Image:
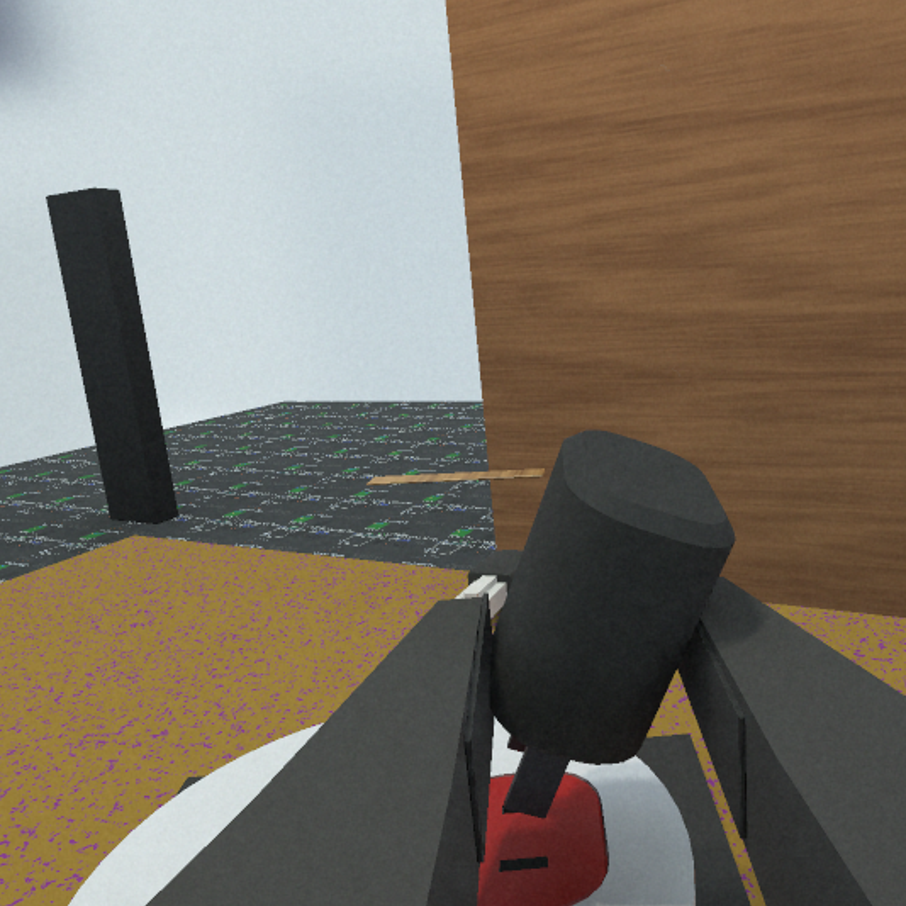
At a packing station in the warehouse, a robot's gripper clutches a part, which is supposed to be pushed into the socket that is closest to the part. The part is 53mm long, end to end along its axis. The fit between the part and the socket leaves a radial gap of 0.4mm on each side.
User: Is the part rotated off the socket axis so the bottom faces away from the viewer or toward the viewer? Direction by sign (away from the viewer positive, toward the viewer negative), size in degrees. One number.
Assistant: 9
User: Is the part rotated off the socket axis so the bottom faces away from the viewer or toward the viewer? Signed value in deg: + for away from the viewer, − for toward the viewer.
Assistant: 9
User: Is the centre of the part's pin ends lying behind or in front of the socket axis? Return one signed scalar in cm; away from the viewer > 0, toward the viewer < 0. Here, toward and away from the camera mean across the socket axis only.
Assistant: 0.05
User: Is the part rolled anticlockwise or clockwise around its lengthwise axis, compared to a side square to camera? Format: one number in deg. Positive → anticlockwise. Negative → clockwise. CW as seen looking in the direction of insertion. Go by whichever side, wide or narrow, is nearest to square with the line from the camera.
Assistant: 15
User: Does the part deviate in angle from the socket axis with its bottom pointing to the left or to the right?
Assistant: Left
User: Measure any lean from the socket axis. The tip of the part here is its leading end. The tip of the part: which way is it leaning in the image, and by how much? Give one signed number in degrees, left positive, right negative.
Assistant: 22°
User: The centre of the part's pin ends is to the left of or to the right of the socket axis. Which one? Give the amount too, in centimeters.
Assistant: 0.09 cm right
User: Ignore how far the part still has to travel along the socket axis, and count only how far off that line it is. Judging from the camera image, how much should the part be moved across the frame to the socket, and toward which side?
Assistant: 0.9 mm toward the left
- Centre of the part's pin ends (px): [524, 780]
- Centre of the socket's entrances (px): [523, 834]
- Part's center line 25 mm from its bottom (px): [578, 646]
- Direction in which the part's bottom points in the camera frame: [-0.33, 0.90, 0.30]
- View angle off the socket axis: 52°
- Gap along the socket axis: 0.90 cm
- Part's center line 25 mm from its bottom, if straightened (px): [511, 629]
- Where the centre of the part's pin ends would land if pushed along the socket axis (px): [529, 831]
